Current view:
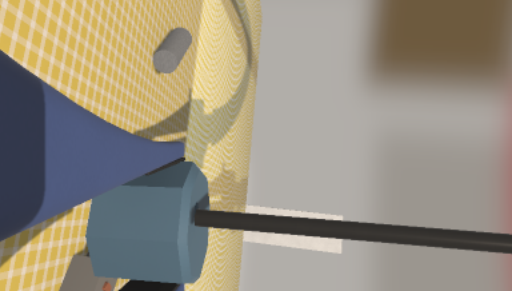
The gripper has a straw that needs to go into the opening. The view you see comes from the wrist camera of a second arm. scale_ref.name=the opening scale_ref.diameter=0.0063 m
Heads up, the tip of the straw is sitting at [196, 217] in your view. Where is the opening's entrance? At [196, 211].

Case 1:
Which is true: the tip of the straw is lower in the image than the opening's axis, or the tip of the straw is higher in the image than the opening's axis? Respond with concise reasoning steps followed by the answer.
Leading end at [196, 217], opening at [196, 211]
Gap along the axis ≈ 1.7 mm
Pushed straight in, it lands at [191, 217]
Its miss has a component of 5.9 px down in the image
Scale that way ≈ 3.21 px/mm
Offset = 5.9 / 3.21 = 1.8 mm
Final answer: Lower

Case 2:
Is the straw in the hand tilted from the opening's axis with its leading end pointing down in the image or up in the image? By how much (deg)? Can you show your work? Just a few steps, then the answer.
Leading end at [196, 217]
50 mm back along its center line: [364, 231]
If it were straight, that would be at [364, 226]
The difference has a component of 5.3 px down in the image
At about 3.59 px/mm, that's 5.3 / 3.59 = 1.5 mm
Its back end leans asin(1.5 / 50) = 2° that way, so its leading end points up in the image
Final answer: 2 deg up

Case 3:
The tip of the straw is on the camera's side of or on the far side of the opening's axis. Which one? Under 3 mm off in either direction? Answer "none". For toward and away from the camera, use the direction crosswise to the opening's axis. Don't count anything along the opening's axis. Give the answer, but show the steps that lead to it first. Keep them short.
Leading end at [196, 217], opening at [196, 211]
Gap along the axis ≈ 1.7 mm
Pushed straight in, it lands at [191, 217]
Its miss has a component of 4.9 px towards the camera
Scale that way ≈ 0.68 px/mm
Offset = 4.9 / 0.68 = 7.2 mm
Final answer: Camera's side

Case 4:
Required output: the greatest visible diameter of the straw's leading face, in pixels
17

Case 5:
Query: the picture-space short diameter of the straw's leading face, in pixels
3

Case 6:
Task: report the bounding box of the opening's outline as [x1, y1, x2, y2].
[194, 202, 198, 221]

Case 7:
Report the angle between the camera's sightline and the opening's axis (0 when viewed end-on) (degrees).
78

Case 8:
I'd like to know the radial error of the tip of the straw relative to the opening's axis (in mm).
7.5
